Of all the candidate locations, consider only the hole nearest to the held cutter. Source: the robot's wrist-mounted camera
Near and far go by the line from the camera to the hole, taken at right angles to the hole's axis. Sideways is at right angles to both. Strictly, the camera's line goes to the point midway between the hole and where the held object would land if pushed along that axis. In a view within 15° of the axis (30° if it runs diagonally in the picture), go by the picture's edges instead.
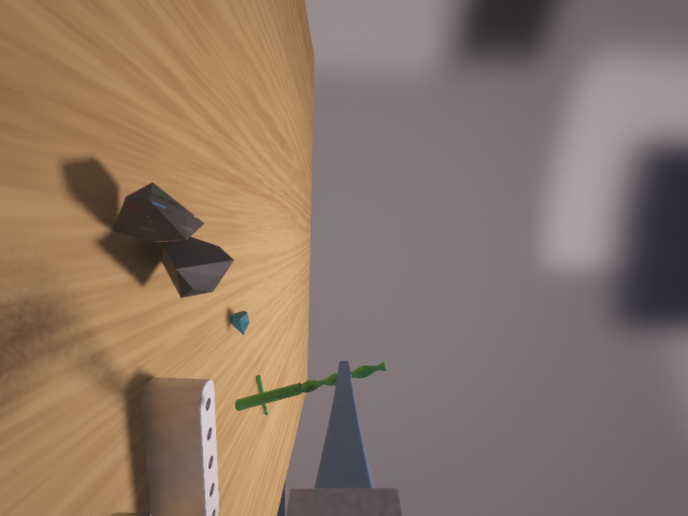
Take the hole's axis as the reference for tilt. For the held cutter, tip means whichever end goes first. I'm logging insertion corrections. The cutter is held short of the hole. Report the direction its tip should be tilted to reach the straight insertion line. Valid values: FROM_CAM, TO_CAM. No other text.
TO_CAM
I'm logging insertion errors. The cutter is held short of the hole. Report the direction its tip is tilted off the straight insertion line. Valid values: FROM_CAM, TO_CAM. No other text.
FROM_CAM
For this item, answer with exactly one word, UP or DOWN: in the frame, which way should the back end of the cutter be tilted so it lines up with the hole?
DOWN
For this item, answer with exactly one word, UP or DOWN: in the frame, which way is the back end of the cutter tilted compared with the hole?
UP
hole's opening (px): (208, 404)
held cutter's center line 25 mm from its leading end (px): (282, 393)
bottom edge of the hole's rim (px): (206, 411)
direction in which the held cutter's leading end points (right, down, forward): [-0.95, 0.30, 0.12]
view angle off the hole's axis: 70°
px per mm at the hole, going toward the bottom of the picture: 2.2
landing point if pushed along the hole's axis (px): (208, 404)
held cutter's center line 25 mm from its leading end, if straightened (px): (286, 406)
